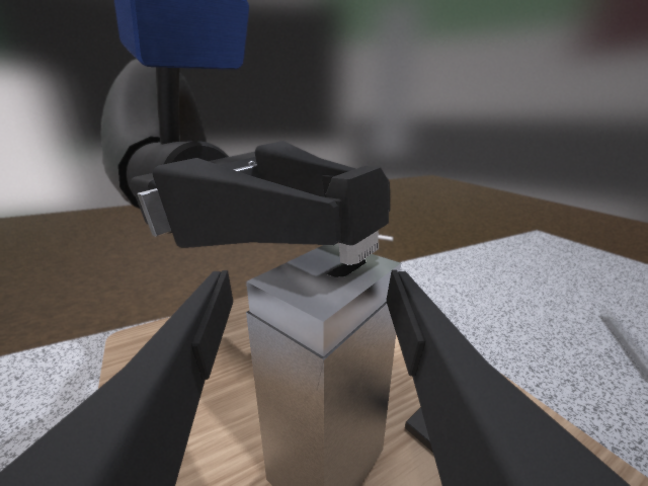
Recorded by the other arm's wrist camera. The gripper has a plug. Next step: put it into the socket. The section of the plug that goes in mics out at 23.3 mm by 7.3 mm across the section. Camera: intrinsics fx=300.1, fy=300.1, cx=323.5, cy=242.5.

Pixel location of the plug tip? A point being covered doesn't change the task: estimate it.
(362, 254)

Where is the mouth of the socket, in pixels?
(349, 266)

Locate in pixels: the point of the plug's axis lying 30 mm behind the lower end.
(358, 191)

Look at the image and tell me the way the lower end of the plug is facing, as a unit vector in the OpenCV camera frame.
[0.11, 0.91, 0.41]

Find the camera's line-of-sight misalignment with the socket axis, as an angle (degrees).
63 deg

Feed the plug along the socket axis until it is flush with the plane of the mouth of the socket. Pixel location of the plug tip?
(361, 264)

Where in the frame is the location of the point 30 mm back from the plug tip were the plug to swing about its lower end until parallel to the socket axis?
(365, 190)

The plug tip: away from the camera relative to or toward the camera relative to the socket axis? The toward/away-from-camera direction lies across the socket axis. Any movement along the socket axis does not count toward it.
away

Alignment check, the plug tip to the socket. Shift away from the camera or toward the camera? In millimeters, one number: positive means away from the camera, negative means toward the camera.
-3

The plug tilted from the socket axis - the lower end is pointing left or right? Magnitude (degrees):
right, 6 deg

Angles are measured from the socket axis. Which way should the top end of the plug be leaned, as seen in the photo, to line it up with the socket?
Right

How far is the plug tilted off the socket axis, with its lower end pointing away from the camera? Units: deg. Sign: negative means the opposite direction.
+2
